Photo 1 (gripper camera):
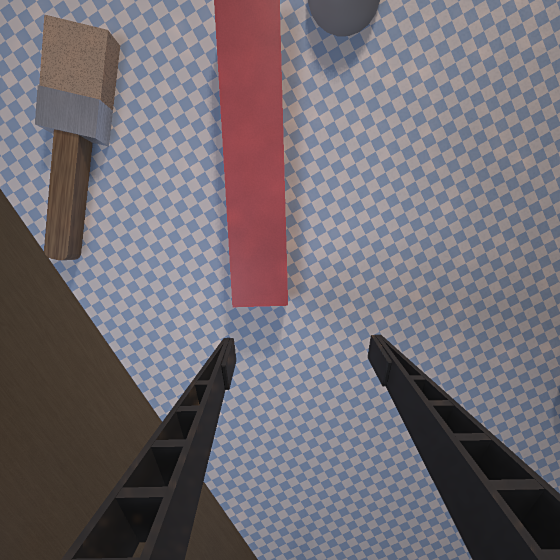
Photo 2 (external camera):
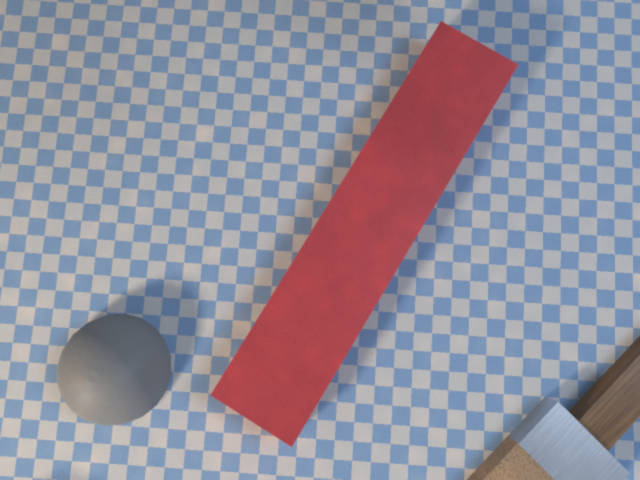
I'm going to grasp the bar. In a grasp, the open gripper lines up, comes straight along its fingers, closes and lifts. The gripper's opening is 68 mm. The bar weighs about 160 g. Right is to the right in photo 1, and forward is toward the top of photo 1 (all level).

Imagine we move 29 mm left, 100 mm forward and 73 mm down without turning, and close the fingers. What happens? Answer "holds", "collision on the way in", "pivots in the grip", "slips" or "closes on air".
holds

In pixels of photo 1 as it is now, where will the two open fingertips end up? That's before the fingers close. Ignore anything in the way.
(212, 185) and (300, 182)
